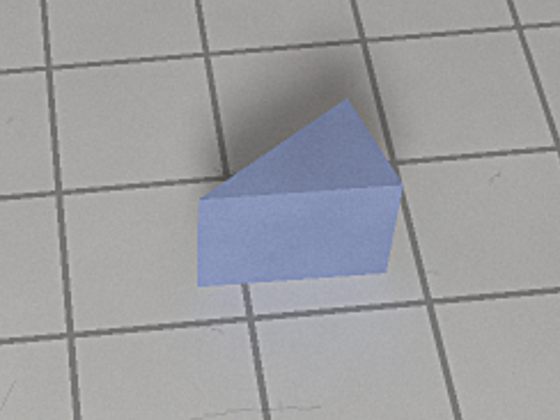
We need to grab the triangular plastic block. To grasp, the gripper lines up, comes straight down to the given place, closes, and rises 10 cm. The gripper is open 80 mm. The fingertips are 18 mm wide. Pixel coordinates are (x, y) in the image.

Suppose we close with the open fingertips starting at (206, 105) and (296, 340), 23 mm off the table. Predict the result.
It's held firmly, and lifts cleanly.
